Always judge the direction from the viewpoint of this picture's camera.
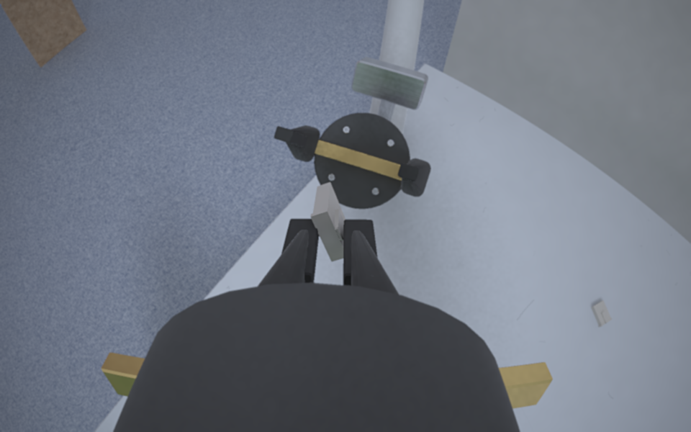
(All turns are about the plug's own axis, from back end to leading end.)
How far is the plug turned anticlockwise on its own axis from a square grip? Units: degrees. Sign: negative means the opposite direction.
21
